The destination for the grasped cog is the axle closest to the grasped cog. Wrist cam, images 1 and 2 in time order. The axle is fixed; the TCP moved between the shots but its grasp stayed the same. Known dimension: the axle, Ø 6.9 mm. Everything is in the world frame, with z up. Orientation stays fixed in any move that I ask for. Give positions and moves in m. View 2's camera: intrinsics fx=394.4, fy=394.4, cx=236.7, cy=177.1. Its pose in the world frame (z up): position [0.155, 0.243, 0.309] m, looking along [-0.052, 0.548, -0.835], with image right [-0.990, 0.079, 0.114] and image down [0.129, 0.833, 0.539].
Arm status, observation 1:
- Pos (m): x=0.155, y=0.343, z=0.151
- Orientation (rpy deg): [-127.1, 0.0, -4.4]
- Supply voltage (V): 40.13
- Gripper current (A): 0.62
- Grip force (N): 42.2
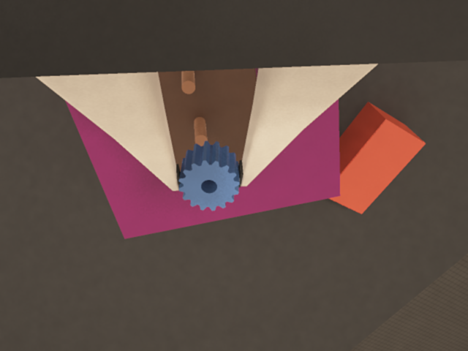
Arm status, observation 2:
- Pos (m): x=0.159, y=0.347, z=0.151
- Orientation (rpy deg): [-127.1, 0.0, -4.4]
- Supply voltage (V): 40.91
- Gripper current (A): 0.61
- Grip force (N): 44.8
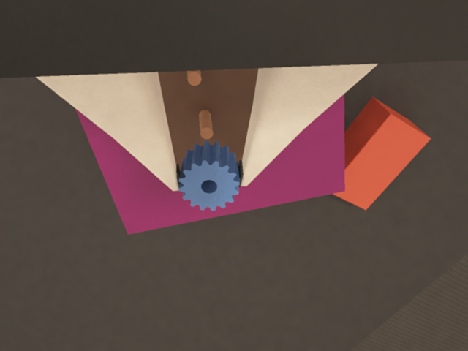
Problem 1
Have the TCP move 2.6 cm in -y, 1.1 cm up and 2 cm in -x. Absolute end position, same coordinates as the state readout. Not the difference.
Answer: x=0.139, y=0.321, z=0.162

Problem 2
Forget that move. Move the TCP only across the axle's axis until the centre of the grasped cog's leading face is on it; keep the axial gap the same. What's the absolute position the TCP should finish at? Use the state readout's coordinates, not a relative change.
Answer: x=0.159, y=0.346, z=0.151
